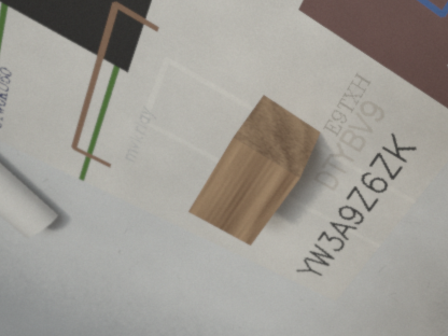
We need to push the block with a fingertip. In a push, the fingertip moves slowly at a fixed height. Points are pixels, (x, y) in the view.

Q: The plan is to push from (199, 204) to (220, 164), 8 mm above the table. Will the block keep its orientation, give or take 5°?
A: No
